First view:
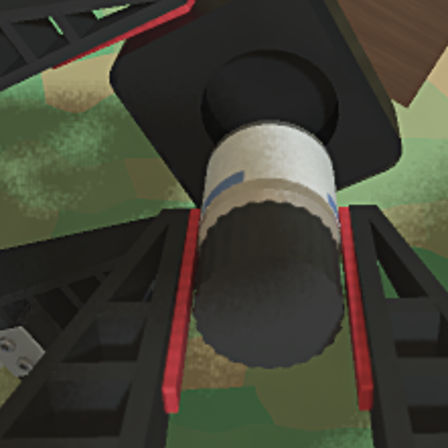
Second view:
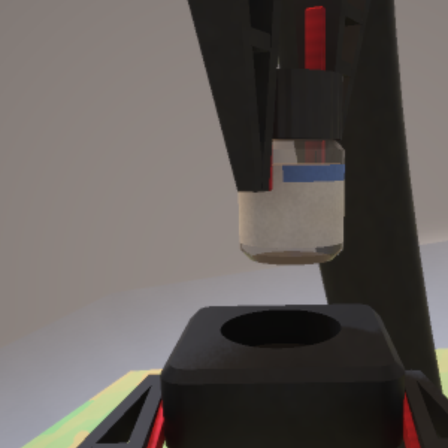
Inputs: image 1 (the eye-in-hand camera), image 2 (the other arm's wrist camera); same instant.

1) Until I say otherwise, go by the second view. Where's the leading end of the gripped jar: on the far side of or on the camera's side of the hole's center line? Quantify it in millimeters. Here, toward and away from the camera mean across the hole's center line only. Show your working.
The second view: leading end at [291, 257], hole at [280, 327]
The first view: leading end at [270, 168], hole at [269, 112]
Let g be the gap along the axis, d the offset away from the second view's camera, and s the offset to the right in the second view
s ≈ 2.6 mm
In the second view it looks 14.4 mm out along the axis: 0.95 g + 0.32 d = 14.4
In the first view it looks 1.0 mm across the axis (right is positive): 0.82 d + 0.57 s = 1.0
Solving: g = 15.4 mm, d = -0.6 mm
Answer: Camera's side, 0.6 mm
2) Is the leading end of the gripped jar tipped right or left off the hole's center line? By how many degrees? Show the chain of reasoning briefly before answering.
Leading end at [291, 257]
30 mm back along its center line: [290, 107]
If it were straight, that would be at [288, 107]
The difference has a component of 2.2 px right
At about 5.09 px/mm, that's 2.2 / 5.09 = 0.4 mm
Its tail end leans asin(0.4 / 30) = 1° that way, so its leading end points left
Answer: Left, 1 degree
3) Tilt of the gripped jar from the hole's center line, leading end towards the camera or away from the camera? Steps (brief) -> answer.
If it were straight, the gripped jar would be seen about 78° from end-on
It's seen about 80° from end-on
Its tail end leans 80 - 78 = 2° away from the camera, so its leading end points towards the camera
Answer: Towards
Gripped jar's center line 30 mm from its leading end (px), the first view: [269, 285]
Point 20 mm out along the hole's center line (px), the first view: [264, 170]
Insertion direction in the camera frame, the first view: [0.05, -0.48, 0.87]
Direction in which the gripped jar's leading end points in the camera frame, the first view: [0.01, -0.48, 0.88]
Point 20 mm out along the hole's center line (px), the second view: [278, 235]
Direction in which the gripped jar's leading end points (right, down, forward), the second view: [0.00, 0.97, 0.23]
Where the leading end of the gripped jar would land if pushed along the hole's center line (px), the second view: [292, 327]
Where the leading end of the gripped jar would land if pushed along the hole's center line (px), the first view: [273, 123]
